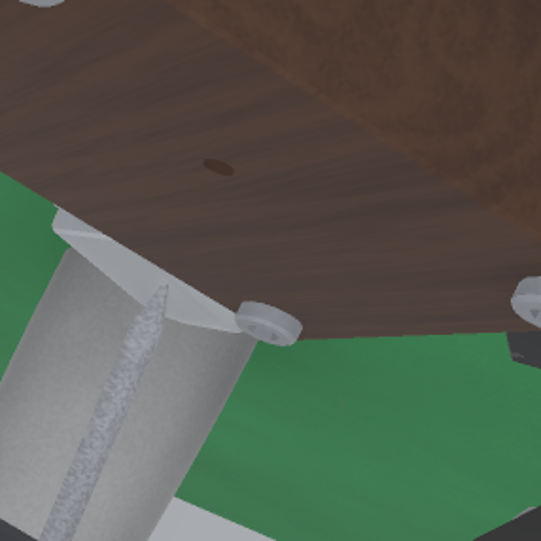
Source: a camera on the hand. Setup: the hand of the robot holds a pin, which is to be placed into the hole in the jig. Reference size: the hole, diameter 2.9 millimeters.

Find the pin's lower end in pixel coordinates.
(166, 282)
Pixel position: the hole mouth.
(218, 167)
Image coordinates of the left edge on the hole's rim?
(202, 160)
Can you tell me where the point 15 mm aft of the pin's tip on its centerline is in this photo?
(88, 463)
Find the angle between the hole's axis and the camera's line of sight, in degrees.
69°
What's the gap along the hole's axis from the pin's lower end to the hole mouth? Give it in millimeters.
14.9 mm
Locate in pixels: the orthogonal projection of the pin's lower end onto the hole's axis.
(139, 321)
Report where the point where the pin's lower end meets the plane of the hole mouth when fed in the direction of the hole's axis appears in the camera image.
(255, 110)
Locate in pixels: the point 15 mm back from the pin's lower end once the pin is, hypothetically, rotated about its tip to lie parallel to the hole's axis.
(75, 457)
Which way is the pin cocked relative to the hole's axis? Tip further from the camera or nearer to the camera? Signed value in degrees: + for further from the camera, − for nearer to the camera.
-19
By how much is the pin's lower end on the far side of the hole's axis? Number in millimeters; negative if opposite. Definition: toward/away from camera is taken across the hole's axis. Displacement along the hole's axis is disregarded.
-13.3
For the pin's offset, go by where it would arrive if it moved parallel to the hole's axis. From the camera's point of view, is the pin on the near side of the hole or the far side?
The near side.
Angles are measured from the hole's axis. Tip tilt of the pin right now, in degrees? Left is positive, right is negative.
+4°
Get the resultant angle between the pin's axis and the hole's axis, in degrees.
19°
